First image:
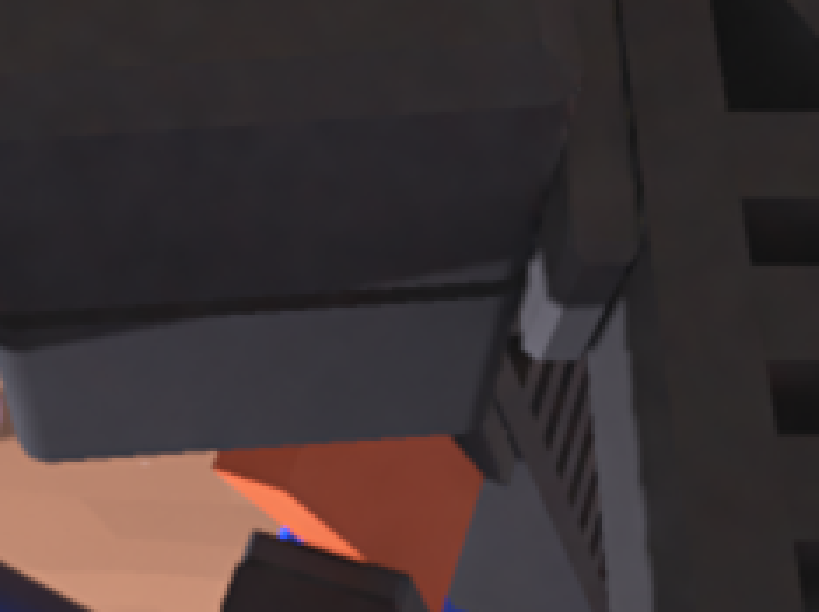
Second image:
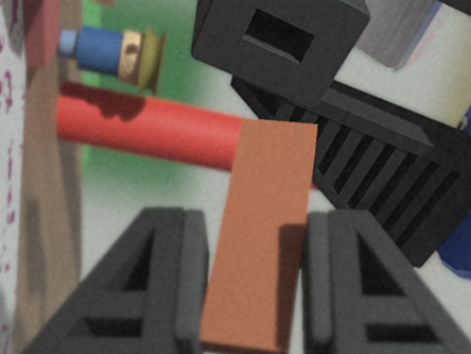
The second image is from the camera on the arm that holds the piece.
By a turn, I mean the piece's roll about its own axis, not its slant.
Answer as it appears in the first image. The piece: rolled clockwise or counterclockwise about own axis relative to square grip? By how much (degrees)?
Clockwise, 3 degrees
